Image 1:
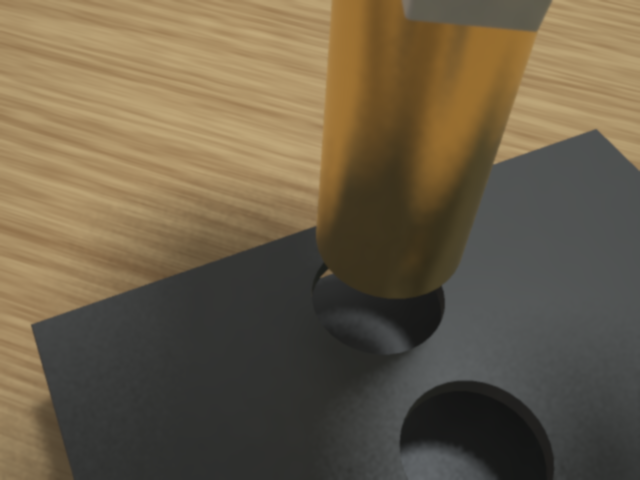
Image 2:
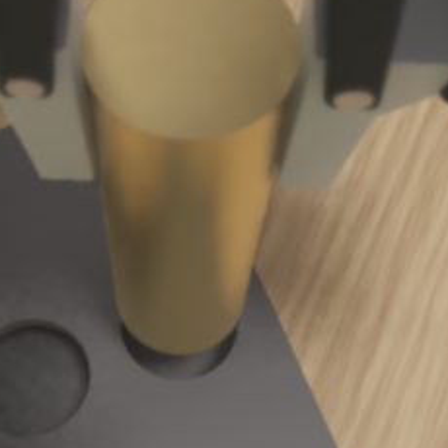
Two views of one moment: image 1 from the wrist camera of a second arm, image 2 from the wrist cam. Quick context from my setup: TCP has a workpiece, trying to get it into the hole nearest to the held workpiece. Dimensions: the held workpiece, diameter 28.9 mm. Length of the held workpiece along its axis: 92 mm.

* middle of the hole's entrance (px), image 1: (378, 295)
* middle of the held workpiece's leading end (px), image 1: (389, 237)
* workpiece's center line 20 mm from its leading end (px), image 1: (403, 165)
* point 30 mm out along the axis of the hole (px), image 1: (396, 204)
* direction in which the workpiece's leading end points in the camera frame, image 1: [-0.05, 0.62, 0.78]
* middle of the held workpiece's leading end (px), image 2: (180, 293)
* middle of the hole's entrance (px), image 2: (179, 322)
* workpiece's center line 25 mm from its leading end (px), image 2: (181, 248)
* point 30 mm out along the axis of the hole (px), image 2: (180, 277)
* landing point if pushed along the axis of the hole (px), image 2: (179, 322)
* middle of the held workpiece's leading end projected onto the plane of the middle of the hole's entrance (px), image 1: (378, 295)
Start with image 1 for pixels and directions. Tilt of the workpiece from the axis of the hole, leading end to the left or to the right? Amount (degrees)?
0°
